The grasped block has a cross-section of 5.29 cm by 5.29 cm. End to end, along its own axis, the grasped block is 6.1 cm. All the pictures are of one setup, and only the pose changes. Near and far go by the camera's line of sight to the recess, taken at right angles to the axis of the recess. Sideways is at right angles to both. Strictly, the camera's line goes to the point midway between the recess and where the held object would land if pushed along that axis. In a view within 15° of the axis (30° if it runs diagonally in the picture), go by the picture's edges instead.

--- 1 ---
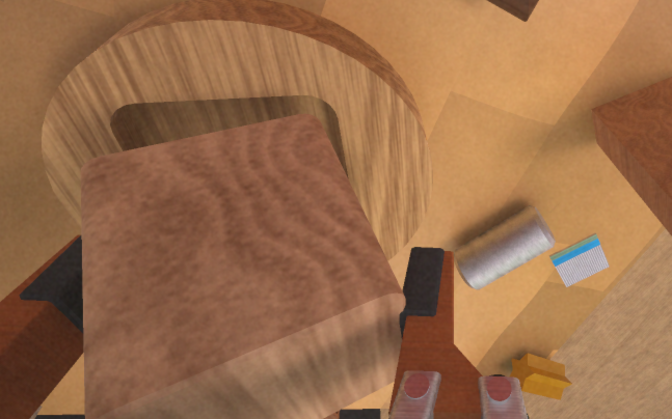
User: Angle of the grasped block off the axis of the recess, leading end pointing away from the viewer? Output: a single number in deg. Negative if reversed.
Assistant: -3
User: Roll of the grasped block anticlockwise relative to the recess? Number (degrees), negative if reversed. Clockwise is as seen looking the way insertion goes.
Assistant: -1
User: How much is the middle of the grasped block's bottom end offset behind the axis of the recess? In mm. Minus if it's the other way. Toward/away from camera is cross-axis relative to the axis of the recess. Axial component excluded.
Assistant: -5
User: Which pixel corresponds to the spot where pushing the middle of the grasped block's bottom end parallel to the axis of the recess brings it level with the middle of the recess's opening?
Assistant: [247, 168]

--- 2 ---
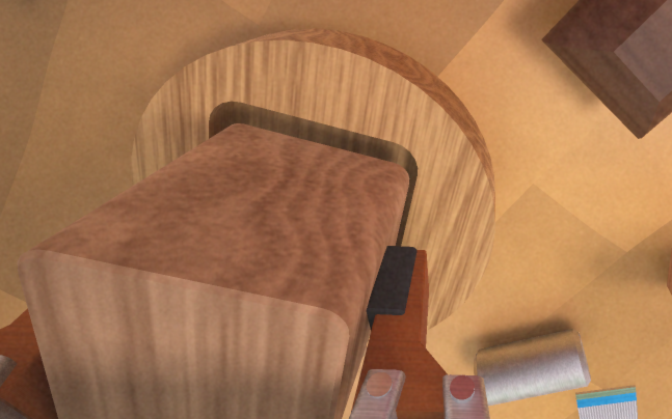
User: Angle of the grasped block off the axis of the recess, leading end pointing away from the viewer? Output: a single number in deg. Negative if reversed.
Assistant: 0
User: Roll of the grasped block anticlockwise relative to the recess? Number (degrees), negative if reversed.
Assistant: 0
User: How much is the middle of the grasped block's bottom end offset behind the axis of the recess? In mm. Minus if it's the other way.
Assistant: 1
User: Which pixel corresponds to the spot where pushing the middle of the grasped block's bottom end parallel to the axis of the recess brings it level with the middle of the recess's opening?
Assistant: [314, 216]

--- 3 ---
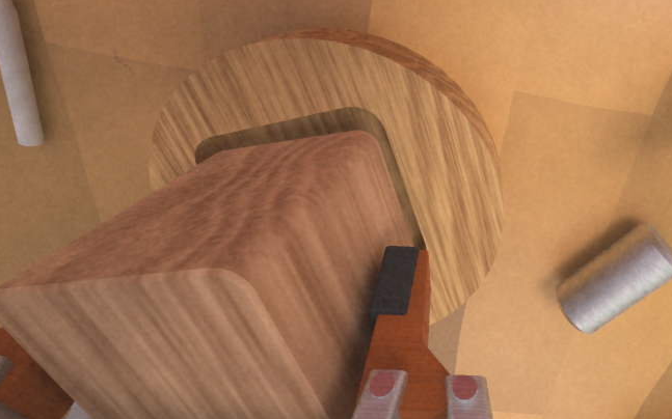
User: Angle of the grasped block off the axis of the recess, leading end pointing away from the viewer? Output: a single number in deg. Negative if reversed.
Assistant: -5
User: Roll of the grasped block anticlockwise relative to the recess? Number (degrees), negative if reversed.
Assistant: -1
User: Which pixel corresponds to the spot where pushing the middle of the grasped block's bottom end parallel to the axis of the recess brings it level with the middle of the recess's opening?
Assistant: [328, 209]
